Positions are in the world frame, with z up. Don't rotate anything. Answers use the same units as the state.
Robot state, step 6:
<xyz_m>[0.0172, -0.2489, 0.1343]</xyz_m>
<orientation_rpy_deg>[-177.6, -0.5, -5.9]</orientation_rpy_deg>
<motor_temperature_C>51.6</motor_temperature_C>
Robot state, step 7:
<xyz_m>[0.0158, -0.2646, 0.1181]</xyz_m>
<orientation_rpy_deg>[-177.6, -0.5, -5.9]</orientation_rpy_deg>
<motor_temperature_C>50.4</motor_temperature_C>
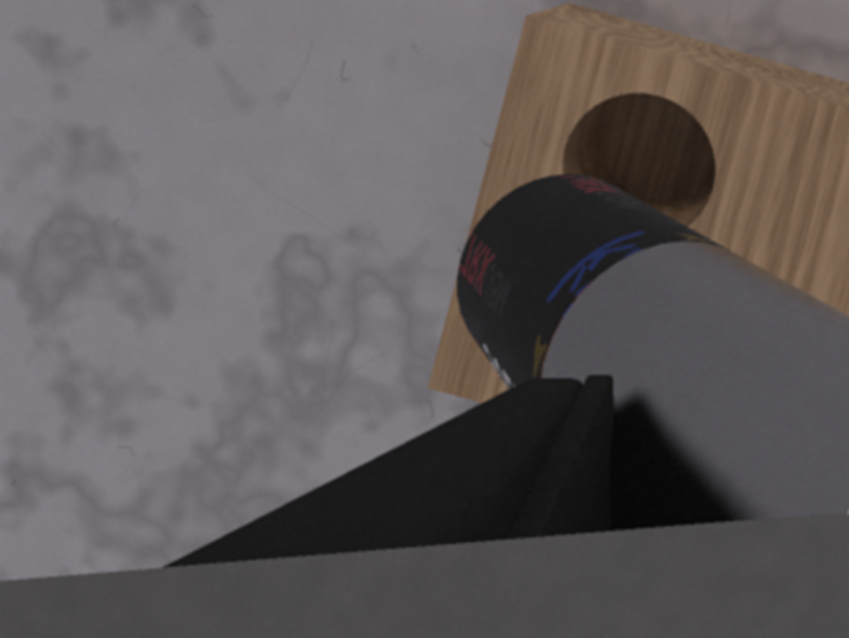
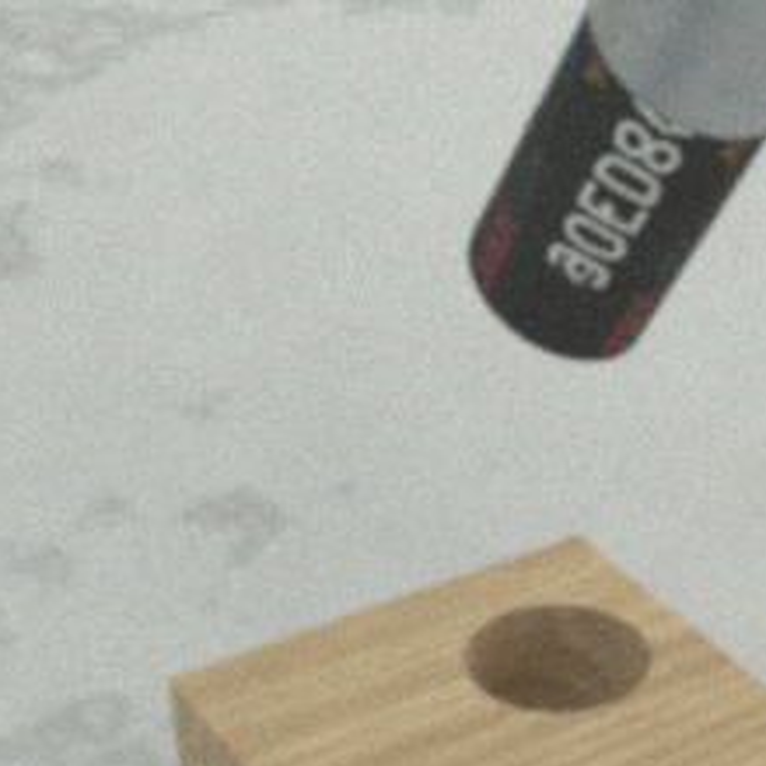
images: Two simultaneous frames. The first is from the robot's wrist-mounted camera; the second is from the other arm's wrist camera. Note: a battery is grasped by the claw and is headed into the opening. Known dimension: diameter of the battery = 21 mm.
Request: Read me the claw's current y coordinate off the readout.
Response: -0.2646
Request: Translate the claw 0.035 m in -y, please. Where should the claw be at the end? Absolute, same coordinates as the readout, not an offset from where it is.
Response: [0.0158, -0.2996, 0.1181]
